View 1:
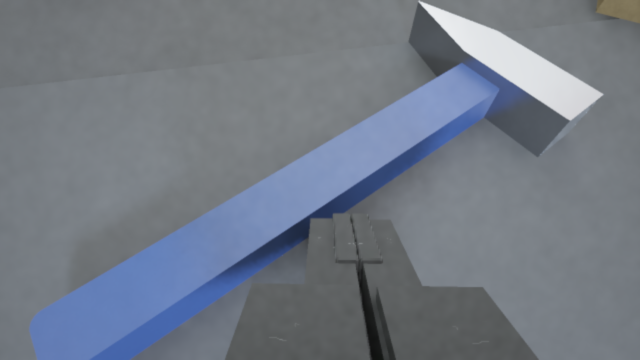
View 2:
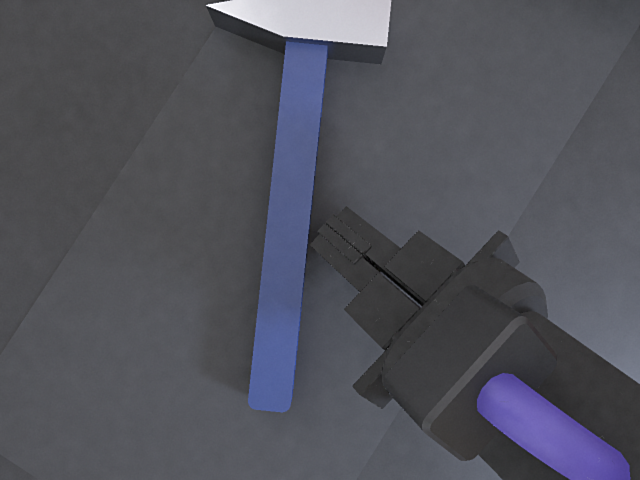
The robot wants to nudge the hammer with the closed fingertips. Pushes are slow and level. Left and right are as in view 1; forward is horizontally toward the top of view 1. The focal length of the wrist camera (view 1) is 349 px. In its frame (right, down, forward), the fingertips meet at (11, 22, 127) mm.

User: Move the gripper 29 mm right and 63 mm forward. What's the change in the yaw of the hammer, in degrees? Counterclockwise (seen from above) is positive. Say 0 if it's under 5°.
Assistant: -27

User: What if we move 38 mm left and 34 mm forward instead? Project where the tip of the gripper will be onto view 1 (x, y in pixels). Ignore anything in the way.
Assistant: (254, 164)
